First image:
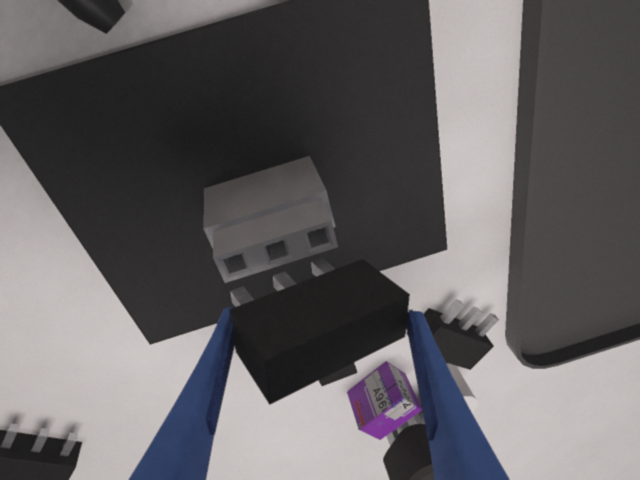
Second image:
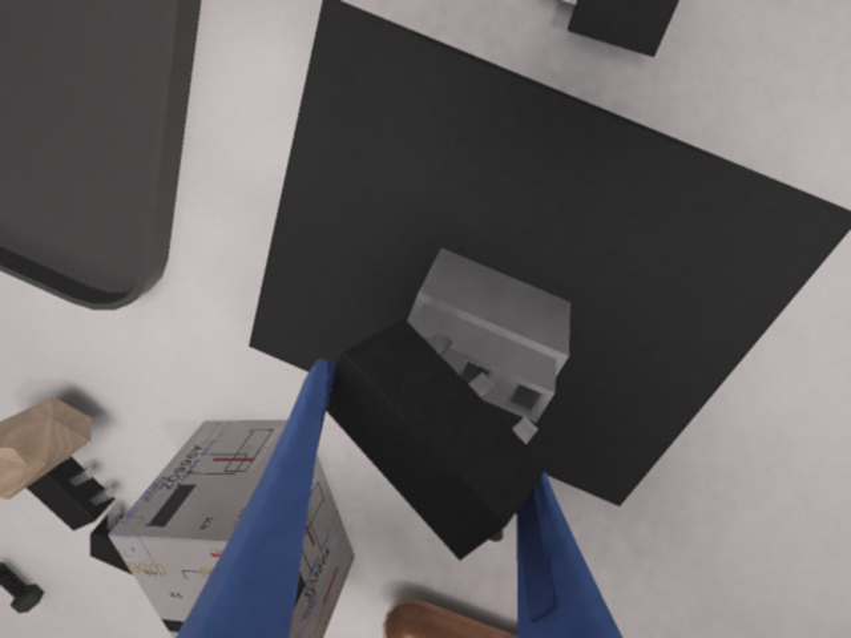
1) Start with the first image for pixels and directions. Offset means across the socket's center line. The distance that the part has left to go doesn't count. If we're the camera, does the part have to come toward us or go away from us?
toward us

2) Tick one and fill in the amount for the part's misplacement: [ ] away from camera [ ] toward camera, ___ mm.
Away from camera, 4.3 mm

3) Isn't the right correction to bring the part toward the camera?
Yes

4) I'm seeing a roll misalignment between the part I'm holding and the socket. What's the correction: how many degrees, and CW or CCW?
13° CCW

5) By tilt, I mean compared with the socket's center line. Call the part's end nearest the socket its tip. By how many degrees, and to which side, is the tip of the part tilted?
20° to the left

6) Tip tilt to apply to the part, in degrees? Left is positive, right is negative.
-20°

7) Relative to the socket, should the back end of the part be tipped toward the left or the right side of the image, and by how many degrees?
Toward the left side, 20 degrees

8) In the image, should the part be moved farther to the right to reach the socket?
Yes

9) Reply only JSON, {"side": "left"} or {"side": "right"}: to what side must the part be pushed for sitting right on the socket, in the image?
{"side": "right"}

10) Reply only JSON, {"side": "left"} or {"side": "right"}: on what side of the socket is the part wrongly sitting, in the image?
{"side": "left"}
